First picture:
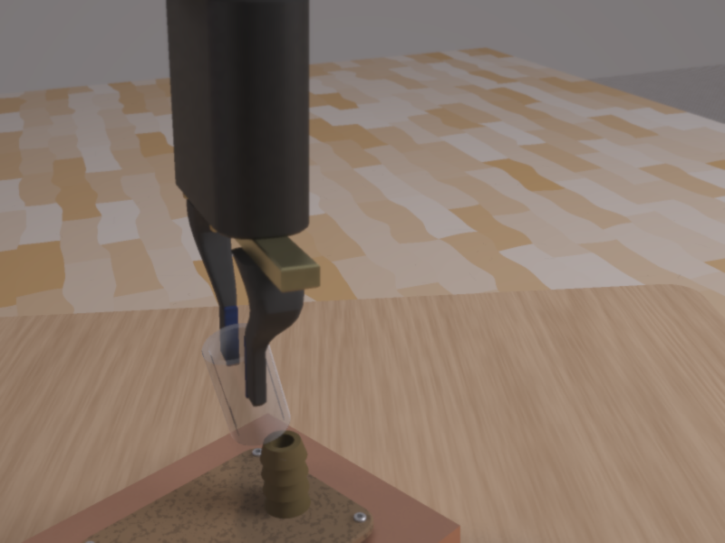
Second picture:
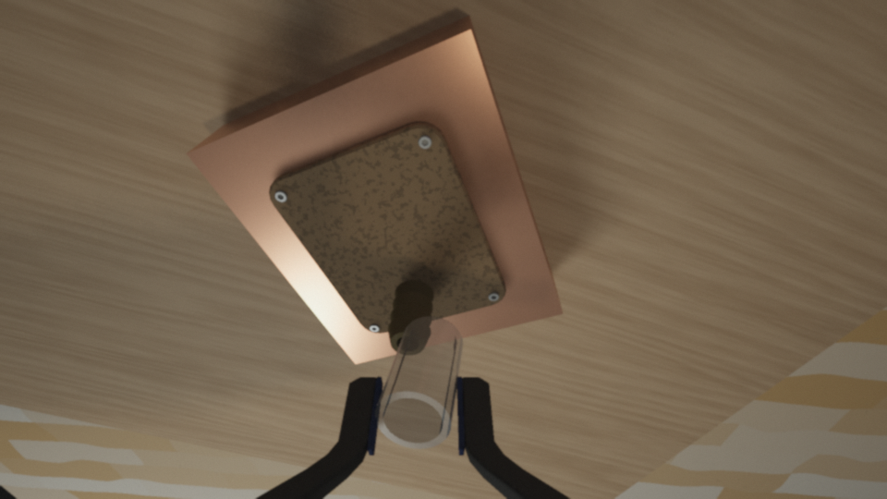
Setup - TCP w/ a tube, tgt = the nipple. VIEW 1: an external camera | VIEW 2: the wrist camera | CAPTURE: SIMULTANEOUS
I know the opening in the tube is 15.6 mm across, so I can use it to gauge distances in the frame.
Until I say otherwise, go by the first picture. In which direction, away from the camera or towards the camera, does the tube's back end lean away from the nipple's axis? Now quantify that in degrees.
Towards, 9 degrees
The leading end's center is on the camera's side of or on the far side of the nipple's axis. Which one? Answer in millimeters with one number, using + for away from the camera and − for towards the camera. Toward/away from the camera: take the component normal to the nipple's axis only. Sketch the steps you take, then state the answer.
The first picture: leading end at (260, 423), nipple at (282, 440)
The second picture: leading end at (433, 341), nipple at (407, 343)
Let g be the gap along the axis, d the offset away from the first picture's camera, and s the offset to the right in the first picture
s ≈ -6.4 mm
In the first picture it looks 6.0 mm out along the axis: 0.83 g + 0.56 d + 0.01 s = 6.0
In the second picture it looks 8.1 mm across the axis (right is positive): 0.99 d - 0.11 s = 8.1
Solving: g = 2.3 mm, d = 7.5 mm
Answer: 7.5
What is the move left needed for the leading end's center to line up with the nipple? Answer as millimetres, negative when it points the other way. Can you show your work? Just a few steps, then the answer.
Leading end at (260, 423), nipple at (282, 440)
Gap along the axis ≈ 2.3 mm
Pushed straight on, it lands at (261, 429)
Its miss has a component of 20.3 px left
Scale that way ≈ 3.17 px/mm
Offset = 20.3 / 3.17 = 6.4 mm
Answer: -6.4
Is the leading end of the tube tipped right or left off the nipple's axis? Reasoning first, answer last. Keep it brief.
Leading end at (260, 423)
30 mm back along its center line: (236, 351)
If it were straight, that would be at (252, 341)
The difference has a component of 16.5 px left
At about 3.32 px/mm, that's 16.5 / 3.32 = 5.0 mm
Its back end leans asin(5.0 / 30) = 10° that way, so its leading end points right
Answer: Right
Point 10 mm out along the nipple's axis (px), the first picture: (280, 413)
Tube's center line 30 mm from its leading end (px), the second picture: (415, 411)
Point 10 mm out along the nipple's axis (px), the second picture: (404, 368)
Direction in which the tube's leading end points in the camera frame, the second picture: [0.14, -0.42, 0.90]
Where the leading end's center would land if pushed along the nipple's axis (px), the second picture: (433, 336)
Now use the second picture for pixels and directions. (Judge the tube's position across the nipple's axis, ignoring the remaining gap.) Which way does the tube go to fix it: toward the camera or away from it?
Away from the camera, 5.2 mm.
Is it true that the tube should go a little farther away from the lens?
Yes
